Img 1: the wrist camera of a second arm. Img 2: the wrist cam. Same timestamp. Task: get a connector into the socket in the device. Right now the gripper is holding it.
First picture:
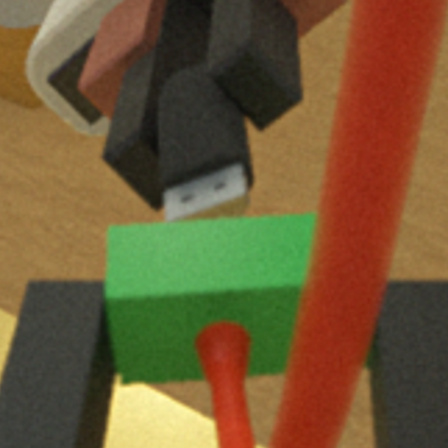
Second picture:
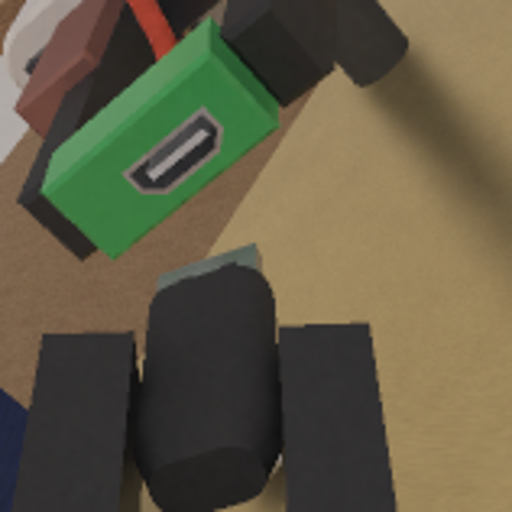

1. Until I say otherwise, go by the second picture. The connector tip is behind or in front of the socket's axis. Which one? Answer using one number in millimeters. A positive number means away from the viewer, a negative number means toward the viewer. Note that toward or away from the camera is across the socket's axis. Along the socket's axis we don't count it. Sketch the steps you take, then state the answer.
The second picture: tip at (212, 271), socket at (177, 157)
The first picture: tip at (210, 217), socket at (216, 267)
Let g be the gap along the axis, d the offset away from the second picture's camera, and s the offset to the right in the second picture
s ≈ 5.9 mm
In the second picture it looks 14.7 mm out along the axis: 0.4 g + 0.92 d - 0.04 s = 14.7
In the first picture it looks 8.2 mm out along the axis: 0.63 g - 0.56 d - 0.54 s = 8.2
Solving: g = 23.4 mm, d = 6.0 mm
So: +6.0

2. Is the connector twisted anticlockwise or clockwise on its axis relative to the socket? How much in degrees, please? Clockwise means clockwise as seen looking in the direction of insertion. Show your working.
Across its tip, its midline runs from (164, 287) to (261, 255)
Matched to the socket, that would run from (174, 301) to (252, 241)
So it's rolled about 20° clockwise
So: 20° clockwise

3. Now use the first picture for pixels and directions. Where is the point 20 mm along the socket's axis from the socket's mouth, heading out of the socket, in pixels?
(208, 187)

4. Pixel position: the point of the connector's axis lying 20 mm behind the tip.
(204, 152)

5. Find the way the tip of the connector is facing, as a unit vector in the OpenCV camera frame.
[0.11, 0.67, -0.74]

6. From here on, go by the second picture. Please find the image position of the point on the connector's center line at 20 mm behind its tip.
(210, 351)

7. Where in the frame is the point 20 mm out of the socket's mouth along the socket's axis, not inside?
(171, 217)

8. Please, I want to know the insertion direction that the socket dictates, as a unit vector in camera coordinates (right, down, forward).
[-0.01, -0.54, 0.84]

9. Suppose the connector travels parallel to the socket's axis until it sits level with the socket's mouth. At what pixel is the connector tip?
(214, 196)

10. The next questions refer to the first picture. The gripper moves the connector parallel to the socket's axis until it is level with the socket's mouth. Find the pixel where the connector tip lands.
(219, 311)

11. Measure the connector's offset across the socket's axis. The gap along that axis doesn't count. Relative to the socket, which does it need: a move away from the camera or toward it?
toward

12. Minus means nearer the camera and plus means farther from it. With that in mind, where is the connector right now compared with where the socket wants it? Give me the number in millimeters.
+8.4 mm
